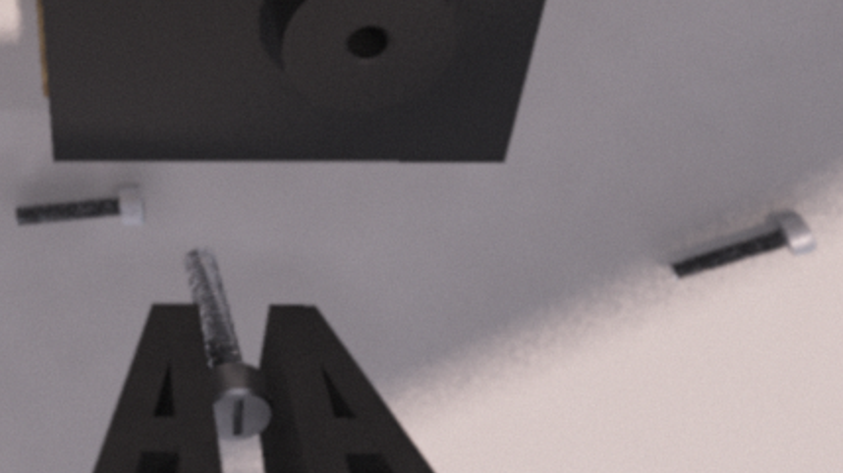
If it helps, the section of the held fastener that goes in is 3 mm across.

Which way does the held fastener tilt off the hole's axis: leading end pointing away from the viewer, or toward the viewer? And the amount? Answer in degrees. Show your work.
If it were straight, the held fastener would be seen about 47° from end-on
It's seen about 42° from end-on
Its back end leans 47 - 42 = 5° toward the viewer, so its leading end points away from the viewer
=> 5 degrees away
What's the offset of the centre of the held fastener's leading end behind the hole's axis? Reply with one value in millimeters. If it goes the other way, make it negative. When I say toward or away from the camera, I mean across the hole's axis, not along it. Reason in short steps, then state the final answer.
Leading end at (199, 259), hole at (368, 45)
Gap along the axis ≈ 7.9 mm
Pushed straight in, it lands at (196, 198)
Its miss has a component of 127.7 px away from the viewer
Scale that way ≈ 8.24 px/mm
Offset = 127.7 / 8.24 = 15.5 mm
=> +15.5
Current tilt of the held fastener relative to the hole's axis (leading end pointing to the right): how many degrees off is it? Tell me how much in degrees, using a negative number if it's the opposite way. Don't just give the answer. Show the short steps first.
Leading end at (199, 259)
10 mm back along its center line: (218, 338)
If it were straight, that would be at (204, 348)
The difference has a component of 15.9 px to the right
At about 11.92 px/mm, that's 15.9 / 11.92 = 1.3 mm
Its back end leans asin(1.3 / 10) = 7° that way, so its leading end points to the left
=> -7
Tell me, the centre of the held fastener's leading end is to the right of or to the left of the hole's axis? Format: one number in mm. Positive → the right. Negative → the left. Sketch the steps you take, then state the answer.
Leading end at (199, 259), hole at (368, 45)
Gap along the axis ≈ 7.9 mm
Pushed straight in, it lands at (196, 198)
Its miss has a component of 193.5 px to the left
Scale that way ≈ 10.98 px/mm
Offset = 193.5 / 10.98 = 17.6 mm
=> -17.6
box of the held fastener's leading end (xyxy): [183, 246, 215, 272]
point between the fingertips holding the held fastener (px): (227, 351)
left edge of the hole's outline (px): (348, 48)
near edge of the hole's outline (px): (367, 29)
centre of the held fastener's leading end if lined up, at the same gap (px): (385, 103)
